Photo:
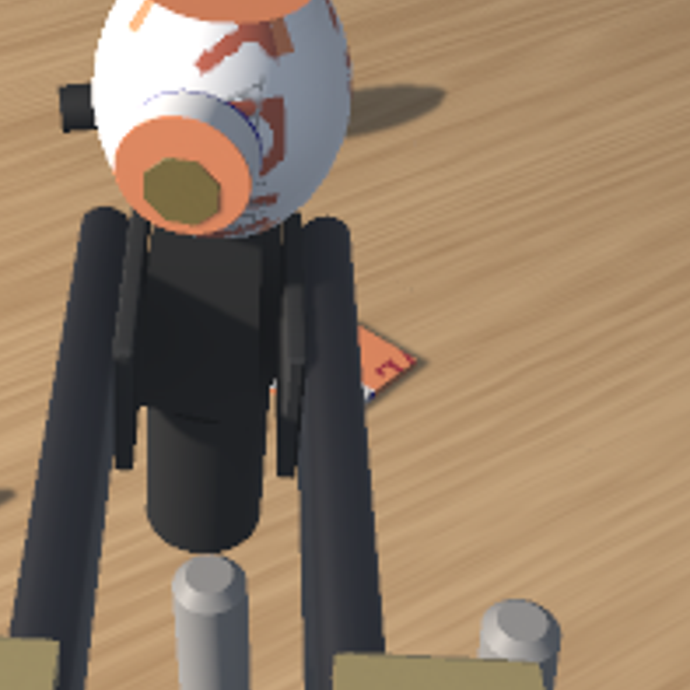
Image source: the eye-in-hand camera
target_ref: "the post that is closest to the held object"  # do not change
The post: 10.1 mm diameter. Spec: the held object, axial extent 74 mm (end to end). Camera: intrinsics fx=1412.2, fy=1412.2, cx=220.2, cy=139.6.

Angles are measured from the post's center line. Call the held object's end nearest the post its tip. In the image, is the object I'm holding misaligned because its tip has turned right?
No
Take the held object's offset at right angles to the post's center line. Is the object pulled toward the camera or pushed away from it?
pulled
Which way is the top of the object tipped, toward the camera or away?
toward
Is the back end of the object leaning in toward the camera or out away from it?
toward
